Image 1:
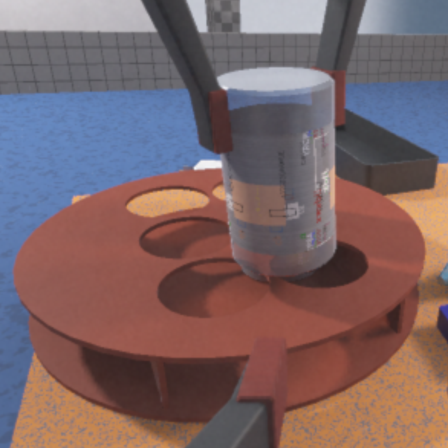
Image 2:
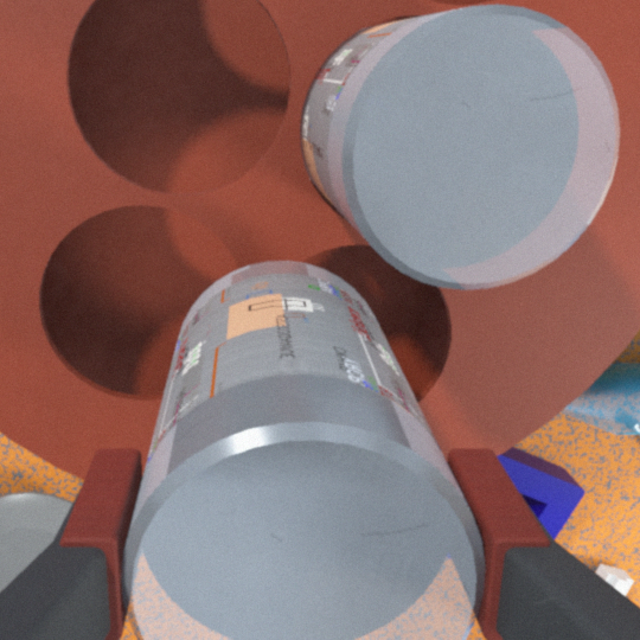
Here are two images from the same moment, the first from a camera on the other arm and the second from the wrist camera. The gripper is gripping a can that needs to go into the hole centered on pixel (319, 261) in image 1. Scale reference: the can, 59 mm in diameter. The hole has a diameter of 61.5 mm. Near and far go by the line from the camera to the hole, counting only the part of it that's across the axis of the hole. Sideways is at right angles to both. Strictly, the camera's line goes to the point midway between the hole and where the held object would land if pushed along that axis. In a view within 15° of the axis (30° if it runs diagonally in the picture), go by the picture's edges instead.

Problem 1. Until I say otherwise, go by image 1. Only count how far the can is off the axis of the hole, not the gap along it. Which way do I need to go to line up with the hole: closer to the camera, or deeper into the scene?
Deeper into the scene.
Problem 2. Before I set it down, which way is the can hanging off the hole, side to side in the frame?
Left
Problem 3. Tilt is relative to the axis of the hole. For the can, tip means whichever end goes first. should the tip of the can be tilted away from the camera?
no
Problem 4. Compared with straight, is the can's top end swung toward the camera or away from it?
The top end is swung toward the camera.
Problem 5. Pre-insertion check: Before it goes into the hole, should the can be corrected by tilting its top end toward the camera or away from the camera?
Its top end should be tilted 2° away from the camera.
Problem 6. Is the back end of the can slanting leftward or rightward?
It slants leftward.
